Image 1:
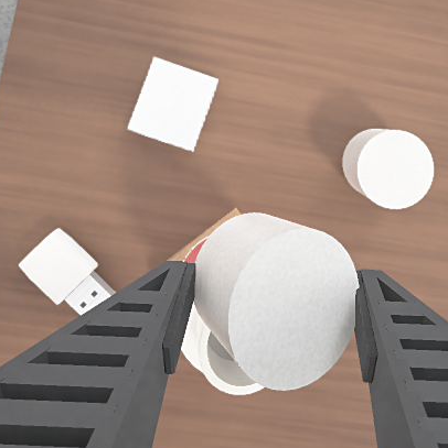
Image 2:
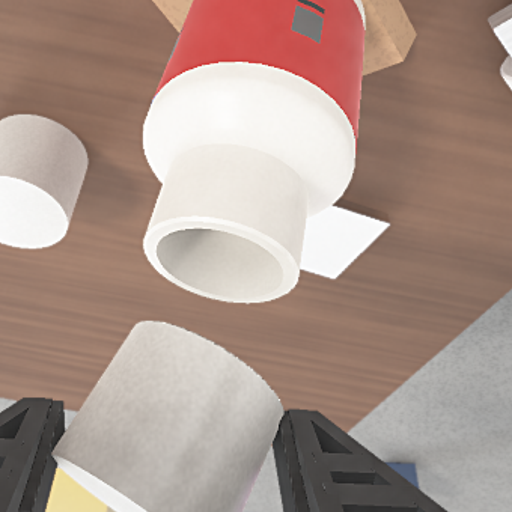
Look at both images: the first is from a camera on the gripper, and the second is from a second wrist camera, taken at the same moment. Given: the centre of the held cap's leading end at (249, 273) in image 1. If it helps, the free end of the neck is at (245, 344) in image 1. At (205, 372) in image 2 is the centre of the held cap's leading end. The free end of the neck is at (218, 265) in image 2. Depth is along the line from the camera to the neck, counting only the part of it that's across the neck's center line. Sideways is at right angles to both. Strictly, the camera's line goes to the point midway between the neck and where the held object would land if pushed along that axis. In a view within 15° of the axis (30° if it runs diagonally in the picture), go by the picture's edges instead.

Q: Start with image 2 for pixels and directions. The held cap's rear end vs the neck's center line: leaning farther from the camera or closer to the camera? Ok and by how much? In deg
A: 0 degrees
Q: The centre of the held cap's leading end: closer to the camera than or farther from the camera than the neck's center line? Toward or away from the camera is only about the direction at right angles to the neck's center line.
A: Farther
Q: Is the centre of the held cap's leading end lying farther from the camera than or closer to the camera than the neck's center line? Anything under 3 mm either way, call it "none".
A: Farther
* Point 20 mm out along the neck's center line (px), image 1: (259, 389)
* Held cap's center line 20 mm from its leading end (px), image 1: (293, 302)
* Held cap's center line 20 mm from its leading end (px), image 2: (138, 495)
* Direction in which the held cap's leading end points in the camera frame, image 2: [0.49, -0.68, 0.54]
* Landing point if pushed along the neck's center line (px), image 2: (217, 320)
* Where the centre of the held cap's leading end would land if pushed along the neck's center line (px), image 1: (244, 263)
